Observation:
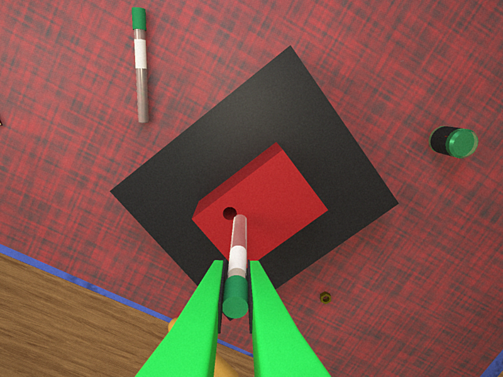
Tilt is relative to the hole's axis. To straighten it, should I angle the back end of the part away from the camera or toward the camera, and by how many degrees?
Toward the camera, 4 degrees
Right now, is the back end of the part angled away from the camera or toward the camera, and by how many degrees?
Away from the camera, 4 degrees
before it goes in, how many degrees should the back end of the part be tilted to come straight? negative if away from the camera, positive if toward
+4°
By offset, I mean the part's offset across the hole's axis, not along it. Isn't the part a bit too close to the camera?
No
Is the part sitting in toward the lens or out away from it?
out
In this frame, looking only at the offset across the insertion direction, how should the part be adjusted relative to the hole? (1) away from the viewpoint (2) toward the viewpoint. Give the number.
2
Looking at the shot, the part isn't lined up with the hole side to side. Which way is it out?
Right
